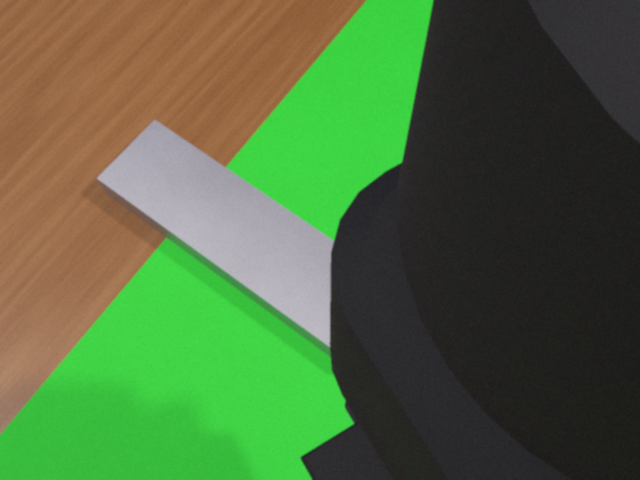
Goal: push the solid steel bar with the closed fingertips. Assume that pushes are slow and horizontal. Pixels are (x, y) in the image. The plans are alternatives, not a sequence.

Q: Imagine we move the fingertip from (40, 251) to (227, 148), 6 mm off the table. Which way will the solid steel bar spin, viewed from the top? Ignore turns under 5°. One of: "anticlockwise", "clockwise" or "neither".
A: clockwise

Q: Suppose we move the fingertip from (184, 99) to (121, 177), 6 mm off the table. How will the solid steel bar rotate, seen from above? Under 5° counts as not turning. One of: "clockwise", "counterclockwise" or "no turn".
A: counterclockwise

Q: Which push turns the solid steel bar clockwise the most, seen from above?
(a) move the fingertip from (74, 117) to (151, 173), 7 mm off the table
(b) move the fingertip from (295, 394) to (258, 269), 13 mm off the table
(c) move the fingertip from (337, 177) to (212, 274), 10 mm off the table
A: (c)

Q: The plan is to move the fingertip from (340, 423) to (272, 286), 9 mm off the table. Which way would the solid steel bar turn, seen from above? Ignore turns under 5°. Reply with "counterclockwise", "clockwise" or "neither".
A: counterclockwise

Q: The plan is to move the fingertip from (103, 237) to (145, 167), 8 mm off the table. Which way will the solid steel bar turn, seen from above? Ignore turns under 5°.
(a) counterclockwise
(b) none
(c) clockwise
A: c

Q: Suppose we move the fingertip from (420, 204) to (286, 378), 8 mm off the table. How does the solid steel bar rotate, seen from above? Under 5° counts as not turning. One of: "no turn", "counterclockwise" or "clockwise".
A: clockwise

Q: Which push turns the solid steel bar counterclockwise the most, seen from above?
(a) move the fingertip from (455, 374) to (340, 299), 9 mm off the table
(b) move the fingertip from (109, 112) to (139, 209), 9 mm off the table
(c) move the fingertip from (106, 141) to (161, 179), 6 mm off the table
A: (b)

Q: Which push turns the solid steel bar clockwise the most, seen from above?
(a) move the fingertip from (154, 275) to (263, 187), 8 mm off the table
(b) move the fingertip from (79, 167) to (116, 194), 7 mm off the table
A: (a)

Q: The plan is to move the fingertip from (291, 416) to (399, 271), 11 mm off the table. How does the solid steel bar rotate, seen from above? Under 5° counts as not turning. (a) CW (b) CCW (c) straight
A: b
